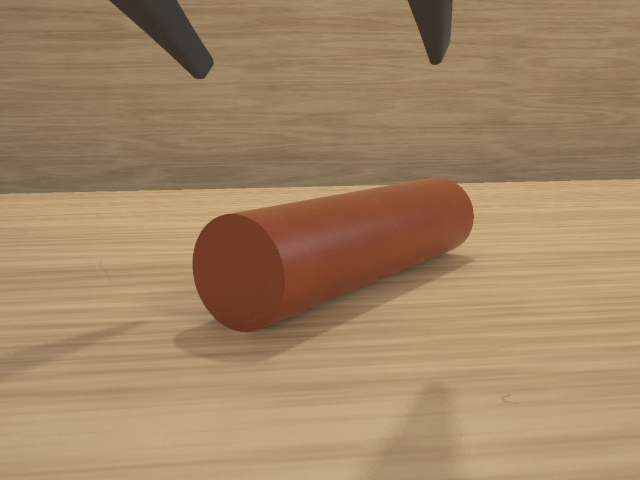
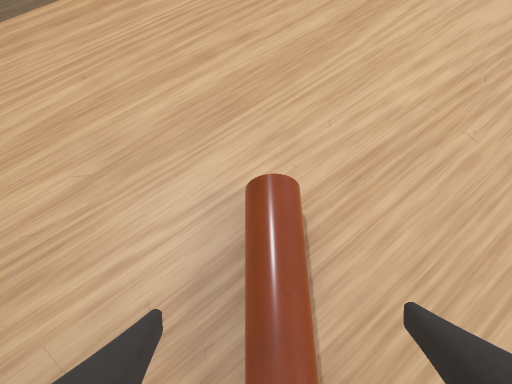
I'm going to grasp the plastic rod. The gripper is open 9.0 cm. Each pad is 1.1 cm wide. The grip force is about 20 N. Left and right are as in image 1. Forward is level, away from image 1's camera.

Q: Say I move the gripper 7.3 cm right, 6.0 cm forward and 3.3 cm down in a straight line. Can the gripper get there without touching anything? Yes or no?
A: Yes
